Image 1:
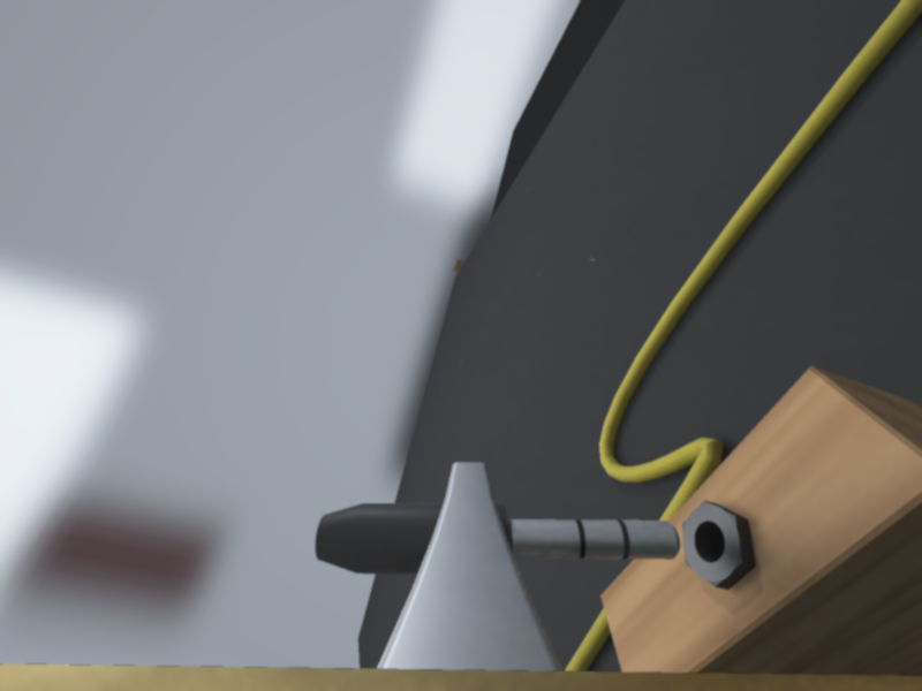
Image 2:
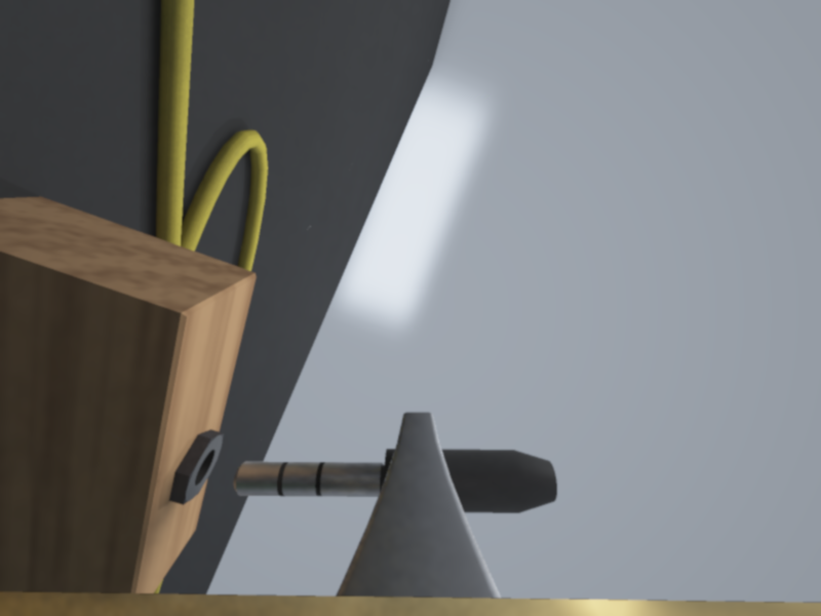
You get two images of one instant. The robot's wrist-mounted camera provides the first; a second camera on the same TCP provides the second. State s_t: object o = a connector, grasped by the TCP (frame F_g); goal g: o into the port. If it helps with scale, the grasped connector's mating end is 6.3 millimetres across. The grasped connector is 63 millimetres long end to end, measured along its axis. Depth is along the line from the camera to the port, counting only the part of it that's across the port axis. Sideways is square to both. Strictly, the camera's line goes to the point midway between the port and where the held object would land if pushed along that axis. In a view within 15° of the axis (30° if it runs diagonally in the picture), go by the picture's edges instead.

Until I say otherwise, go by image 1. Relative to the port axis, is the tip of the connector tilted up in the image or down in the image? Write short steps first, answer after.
Tip at (674, 539)
50 mm back along its center line: (394, 537)
If it were straight, that would be at (403, 472)
The difference has a component of 72.2 px down in the image
At about 6.35 px/mm, that's 72.2 / 6.35 = 11.4 mm
Its rear end leans asin(11.4 / 50) = 13° that way, so its tip points up in the image
So: up
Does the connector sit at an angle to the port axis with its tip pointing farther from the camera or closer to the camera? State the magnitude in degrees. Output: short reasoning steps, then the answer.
If it were straight, the connector would be seen about 50° from end-on
It's seen about 67° from end-on
Its rear end leans 67 - 50 = 17° farther from the camera, so its tip points closer to the camera
So: 17 degrees closer
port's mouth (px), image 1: (709, 541)
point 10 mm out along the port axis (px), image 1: (662, 529)
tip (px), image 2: (238, 478)
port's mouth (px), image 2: (205, 467)
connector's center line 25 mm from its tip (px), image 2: (361, 479)
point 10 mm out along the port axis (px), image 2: (252, 481)
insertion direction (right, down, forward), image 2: [-0.94, -0.34, -0.08]
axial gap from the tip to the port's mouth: 7.4 mm
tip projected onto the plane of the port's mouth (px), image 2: (203, 467)
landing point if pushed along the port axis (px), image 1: (709, 548)
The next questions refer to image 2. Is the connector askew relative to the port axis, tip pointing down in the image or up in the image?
down
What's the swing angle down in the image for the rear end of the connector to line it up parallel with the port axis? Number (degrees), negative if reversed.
+15
